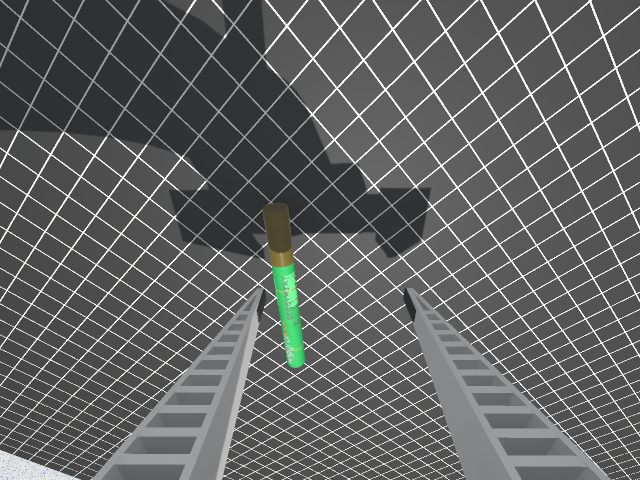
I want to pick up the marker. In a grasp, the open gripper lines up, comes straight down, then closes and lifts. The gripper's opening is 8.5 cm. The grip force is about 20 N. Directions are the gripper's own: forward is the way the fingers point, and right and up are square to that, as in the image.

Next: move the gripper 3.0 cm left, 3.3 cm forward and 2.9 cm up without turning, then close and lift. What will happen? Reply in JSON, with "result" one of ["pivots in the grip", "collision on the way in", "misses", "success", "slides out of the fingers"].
{"result": "success"}

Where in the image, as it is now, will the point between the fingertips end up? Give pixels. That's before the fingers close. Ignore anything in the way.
(289, 229)

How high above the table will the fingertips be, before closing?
0.3 cm

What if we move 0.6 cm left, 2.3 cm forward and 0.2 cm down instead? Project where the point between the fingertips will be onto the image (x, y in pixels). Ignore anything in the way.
(325, 274)
